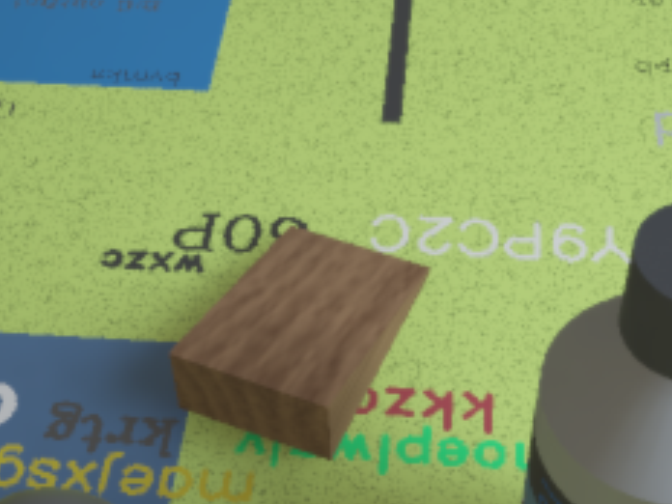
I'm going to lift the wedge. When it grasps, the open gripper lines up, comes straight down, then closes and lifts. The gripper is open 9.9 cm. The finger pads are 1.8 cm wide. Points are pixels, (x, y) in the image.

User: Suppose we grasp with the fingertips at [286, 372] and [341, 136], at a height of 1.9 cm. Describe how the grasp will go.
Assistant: A finger hits the wedge on the way in.
